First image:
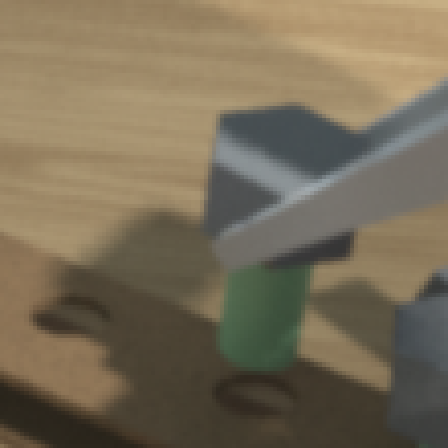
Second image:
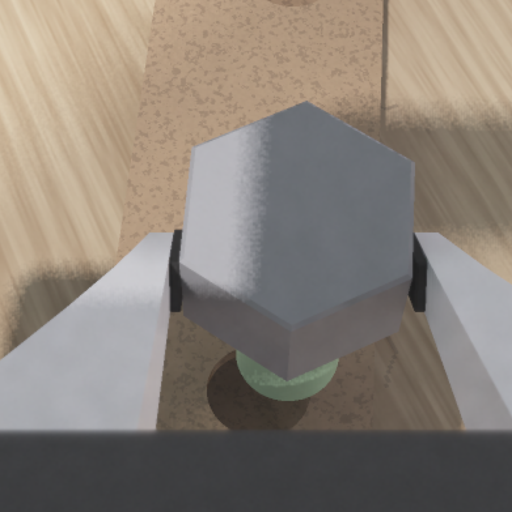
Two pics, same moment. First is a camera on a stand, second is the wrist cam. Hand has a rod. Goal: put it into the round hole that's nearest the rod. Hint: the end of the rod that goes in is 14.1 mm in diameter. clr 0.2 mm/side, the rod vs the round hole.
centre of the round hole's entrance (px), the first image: (255, 395)
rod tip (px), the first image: (257, 346)
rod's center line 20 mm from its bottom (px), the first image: (273, 252)
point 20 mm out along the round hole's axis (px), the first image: (261, 295)
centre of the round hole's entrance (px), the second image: (258, 390)
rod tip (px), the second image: (287, 352)
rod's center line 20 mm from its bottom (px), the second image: (292, 291)
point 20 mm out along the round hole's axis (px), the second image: (267, 317)
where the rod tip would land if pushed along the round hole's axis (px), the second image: (283, 378)
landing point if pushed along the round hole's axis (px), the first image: (255, 383)

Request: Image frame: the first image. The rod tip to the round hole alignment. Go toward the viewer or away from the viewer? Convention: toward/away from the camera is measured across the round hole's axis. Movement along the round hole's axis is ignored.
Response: toward

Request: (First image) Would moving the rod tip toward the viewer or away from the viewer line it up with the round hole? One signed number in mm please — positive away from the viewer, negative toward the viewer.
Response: -4.1

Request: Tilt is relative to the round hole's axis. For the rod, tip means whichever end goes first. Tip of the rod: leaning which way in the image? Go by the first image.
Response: Left

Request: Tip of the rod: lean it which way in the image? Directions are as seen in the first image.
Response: Right

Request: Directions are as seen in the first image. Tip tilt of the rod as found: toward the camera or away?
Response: As found, the tip is tilted 5.8° away from the camera.

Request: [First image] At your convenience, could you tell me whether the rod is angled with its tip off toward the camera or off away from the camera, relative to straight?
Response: Away
